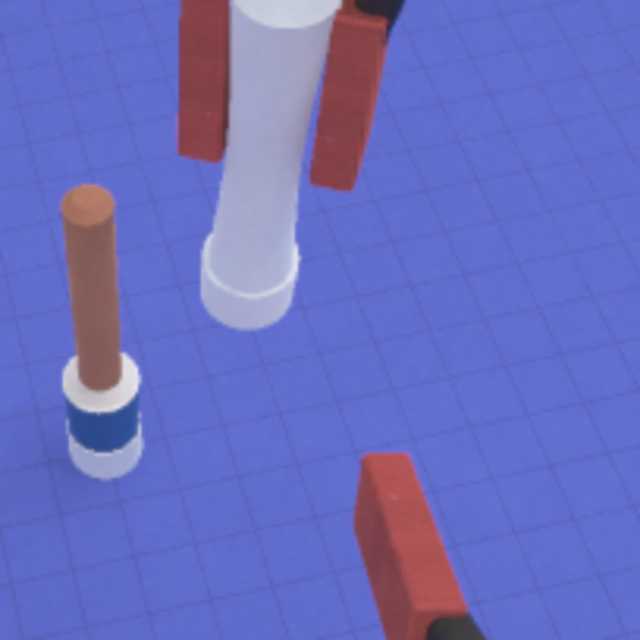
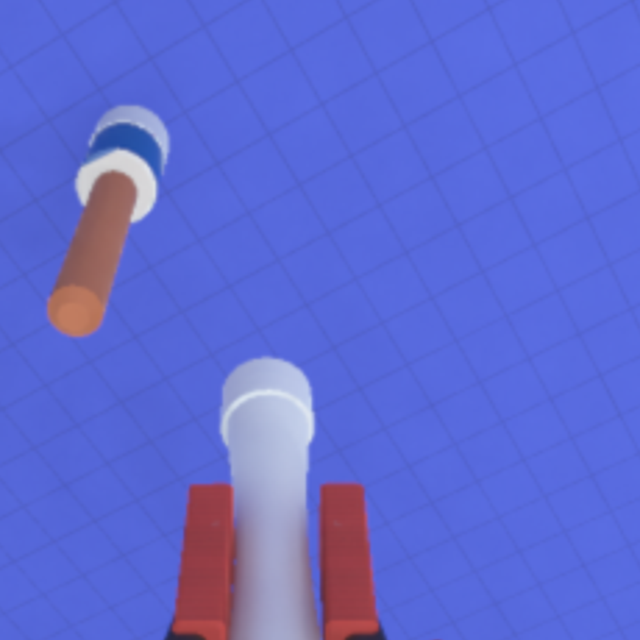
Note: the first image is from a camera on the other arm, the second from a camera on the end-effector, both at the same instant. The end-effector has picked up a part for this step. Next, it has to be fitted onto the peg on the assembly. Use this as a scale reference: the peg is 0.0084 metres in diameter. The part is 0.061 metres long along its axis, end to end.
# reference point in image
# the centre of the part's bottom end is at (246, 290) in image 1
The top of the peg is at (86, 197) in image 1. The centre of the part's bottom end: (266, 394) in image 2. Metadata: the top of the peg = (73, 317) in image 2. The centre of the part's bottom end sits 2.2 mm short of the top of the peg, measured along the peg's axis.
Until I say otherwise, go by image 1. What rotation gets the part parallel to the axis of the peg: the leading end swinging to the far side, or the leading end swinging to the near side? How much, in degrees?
near side, 4 deg
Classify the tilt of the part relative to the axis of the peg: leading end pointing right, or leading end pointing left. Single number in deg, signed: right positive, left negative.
-1
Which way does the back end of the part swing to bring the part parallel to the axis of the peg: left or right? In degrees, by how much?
left, 1 deg
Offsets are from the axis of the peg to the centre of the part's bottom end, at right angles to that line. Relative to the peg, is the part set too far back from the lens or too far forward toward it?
Too far forward toward the lens, 19.5 mm.
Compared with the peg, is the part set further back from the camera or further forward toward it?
Further forward
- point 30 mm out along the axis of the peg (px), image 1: (76, 56)
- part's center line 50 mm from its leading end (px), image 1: (277, 56)
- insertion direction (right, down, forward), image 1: [0.04, 0.51, 0.86]
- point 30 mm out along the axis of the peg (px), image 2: (38, 421)
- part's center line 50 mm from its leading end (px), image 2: (274, 626)
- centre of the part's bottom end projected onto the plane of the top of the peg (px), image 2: (266, 387)
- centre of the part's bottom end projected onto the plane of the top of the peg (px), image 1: (245, 299)
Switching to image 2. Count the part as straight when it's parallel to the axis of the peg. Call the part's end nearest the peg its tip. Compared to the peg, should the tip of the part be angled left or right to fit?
Right.
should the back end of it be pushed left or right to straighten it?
left
